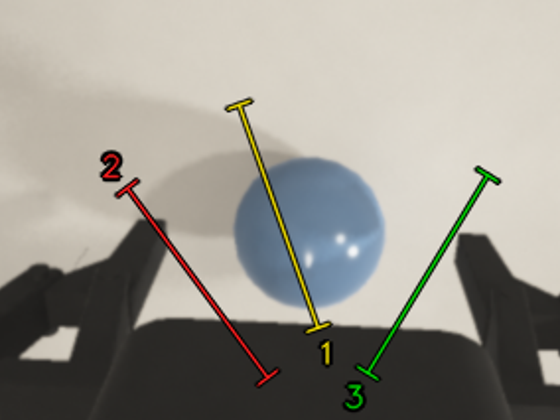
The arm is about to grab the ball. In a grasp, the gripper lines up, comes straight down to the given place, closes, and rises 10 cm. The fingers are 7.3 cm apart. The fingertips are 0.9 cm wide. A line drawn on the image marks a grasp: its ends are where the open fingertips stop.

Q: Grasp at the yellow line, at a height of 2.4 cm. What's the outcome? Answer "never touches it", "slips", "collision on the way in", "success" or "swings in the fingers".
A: success
